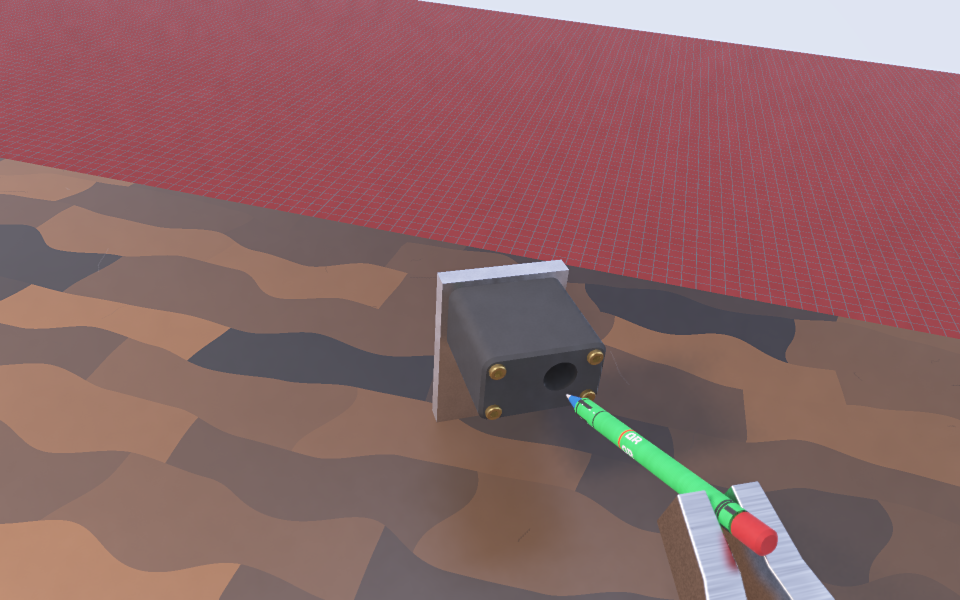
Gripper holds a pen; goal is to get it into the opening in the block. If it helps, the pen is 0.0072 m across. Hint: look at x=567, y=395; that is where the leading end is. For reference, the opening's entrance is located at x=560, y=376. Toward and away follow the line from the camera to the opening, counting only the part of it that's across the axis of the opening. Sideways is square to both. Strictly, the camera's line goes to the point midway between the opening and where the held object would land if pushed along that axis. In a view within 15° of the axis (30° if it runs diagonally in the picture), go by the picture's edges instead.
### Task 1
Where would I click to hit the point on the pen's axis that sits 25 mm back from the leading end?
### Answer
x=600, y=420
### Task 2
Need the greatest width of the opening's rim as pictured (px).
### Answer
36
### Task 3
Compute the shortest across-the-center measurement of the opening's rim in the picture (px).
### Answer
25
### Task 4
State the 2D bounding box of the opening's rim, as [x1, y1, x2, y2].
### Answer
[543, 362, 577, 390]
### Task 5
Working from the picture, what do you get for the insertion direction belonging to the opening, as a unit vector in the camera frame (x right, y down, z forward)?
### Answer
[-0.31, -0.56, 0.77]
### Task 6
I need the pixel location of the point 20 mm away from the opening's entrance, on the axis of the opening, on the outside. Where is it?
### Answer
x=581, y=411
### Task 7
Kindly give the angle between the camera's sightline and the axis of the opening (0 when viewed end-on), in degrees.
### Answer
47
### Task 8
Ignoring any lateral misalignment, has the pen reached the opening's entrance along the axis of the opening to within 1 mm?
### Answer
no
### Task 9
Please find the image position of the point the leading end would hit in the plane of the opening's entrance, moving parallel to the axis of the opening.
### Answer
x=556, y=377
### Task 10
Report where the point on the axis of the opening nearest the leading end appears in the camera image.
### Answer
x=571, y=394
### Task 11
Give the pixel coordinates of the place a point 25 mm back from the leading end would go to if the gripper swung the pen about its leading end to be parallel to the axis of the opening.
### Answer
x=594, y=442
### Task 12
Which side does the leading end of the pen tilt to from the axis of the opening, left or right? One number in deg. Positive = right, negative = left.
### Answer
-13
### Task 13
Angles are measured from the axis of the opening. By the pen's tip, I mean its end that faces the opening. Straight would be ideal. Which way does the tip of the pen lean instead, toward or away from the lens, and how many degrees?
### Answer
Away from the lens, 16°
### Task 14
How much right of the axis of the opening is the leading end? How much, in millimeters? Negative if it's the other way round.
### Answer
-1.4
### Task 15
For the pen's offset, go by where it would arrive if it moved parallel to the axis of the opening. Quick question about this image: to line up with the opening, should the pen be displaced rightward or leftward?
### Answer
It should be displaced rightward.
